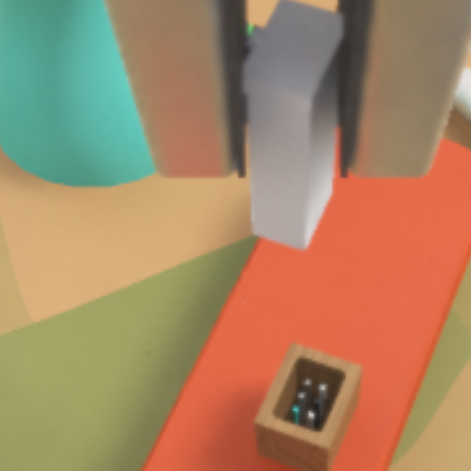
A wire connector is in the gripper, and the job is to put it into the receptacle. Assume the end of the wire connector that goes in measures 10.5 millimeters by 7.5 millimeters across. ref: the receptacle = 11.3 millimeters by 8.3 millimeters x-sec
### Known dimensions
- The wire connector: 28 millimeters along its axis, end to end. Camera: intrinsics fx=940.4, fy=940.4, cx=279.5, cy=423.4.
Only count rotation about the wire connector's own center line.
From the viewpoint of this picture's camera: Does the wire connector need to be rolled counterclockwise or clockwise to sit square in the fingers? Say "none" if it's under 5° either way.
Counterclockwise
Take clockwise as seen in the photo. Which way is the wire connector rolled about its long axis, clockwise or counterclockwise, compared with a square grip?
Clockwise
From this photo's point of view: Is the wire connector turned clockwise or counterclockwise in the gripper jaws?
Clockwise
